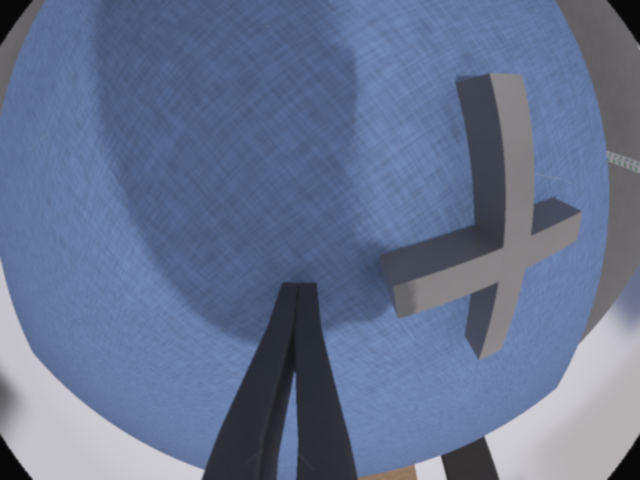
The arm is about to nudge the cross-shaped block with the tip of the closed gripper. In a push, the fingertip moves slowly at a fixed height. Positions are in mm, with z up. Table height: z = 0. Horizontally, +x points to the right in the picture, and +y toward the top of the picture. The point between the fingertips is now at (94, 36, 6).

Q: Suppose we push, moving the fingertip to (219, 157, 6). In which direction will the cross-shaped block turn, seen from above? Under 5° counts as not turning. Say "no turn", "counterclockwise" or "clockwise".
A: clockwise

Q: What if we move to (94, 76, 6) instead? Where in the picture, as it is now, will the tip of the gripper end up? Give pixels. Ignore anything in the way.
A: (296, 224)

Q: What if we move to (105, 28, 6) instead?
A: (321, 311)
